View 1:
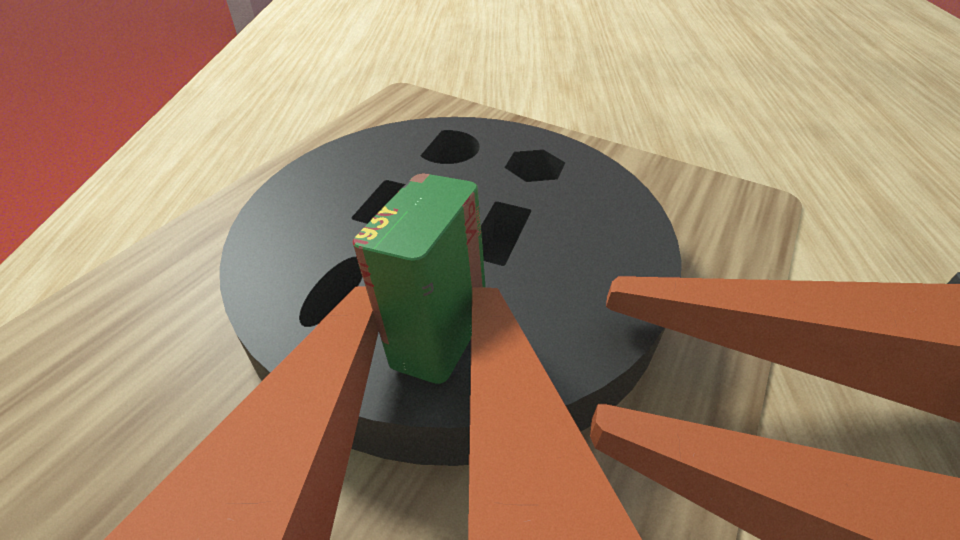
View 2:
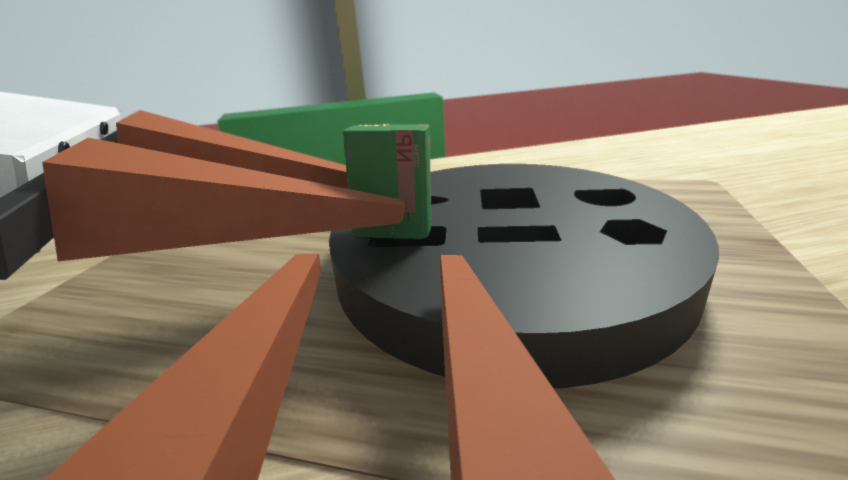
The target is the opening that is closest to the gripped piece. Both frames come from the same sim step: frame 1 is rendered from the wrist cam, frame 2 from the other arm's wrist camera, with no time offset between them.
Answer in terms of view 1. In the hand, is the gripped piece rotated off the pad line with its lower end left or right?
right
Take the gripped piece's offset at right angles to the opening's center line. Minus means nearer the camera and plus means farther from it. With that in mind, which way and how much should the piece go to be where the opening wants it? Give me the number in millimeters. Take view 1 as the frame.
+6.1 mm
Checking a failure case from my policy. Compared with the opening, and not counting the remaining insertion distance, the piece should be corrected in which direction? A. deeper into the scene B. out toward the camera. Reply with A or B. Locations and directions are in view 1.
A
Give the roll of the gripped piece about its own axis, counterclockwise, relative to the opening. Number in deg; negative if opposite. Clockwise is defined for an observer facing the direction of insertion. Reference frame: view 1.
-3
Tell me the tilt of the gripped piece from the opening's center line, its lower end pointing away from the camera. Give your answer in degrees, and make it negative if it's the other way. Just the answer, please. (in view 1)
-4
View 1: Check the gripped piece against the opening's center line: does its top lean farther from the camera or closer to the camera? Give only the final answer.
farther
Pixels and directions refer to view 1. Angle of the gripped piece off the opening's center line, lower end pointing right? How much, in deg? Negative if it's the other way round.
4
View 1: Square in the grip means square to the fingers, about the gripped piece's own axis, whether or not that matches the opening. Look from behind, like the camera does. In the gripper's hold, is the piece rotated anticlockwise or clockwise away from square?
It's rotated clockwise by 23 degrees.
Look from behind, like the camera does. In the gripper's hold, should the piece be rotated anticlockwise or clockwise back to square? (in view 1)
It should be rotated anticlockwise by 23 degrees.
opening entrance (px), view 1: [449, 324]
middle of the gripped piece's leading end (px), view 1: [440, 334]
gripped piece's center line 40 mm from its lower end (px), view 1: [421, 231]
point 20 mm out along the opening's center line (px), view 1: [447, 281]
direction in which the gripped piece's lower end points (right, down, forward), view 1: [0.07, 0.75, 0.66]
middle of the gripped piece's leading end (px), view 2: [392, 230]
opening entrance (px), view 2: [408, 236]
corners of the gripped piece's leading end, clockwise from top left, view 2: [362, 222], [432, 224], [427, 239], [350, 237]
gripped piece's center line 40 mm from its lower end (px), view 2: [387, 142]
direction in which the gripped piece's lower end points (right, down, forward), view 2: [0.03, 0.93, 0.37]
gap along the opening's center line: 2.9 mm
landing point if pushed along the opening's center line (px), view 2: [393, 236]
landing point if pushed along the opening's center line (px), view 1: [440, 340]
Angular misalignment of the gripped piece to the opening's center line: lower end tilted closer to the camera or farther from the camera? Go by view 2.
closer
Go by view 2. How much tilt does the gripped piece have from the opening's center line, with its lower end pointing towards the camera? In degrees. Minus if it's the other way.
5
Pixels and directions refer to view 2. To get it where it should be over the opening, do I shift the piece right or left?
right
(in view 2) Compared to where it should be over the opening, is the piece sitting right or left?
left
